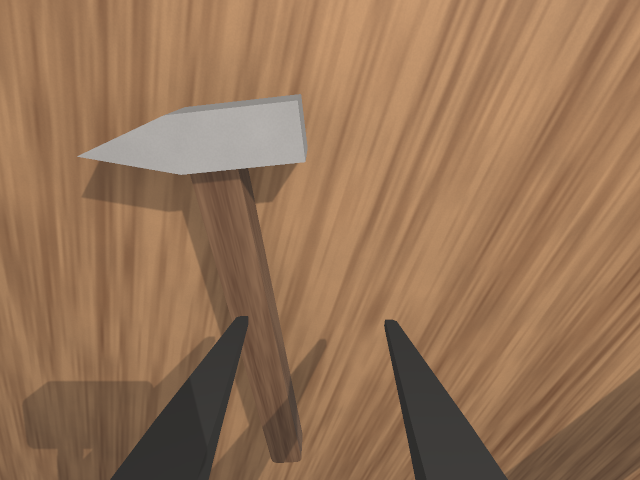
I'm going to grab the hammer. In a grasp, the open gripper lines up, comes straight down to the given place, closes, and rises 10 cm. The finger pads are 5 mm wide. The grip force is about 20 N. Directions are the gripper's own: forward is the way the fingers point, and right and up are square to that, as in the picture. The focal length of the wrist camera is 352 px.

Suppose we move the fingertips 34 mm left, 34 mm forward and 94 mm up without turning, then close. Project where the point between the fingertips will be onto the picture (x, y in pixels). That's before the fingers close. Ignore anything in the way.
(243, 99)

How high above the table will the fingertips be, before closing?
8 mm

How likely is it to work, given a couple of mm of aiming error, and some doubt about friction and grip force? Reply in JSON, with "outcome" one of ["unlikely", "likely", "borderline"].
{"outcome": "unlikely"}

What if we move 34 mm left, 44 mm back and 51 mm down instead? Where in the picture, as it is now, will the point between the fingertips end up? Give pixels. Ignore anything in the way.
(233, 477)

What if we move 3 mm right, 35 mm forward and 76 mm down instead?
(319, 374)

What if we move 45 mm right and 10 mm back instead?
(415, 338)

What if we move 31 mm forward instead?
(317, 283)

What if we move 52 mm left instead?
(208, 318)

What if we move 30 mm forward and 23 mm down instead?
(316, 317)

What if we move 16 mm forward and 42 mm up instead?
(318, 226)

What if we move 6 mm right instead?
(328, 321)
